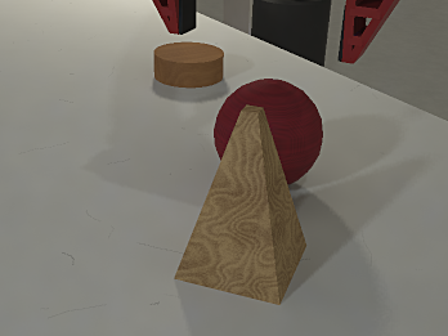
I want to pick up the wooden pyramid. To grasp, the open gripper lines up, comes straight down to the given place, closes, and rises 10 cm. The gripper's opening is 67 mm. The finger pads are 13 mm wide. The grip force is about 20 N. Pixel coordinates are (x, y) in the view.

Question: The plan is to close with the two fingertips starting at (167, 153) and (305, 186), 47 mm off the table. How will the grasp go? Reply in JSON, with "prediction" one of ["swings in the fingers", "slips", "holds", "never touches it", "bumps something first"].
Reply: {"prediction": "holds"}
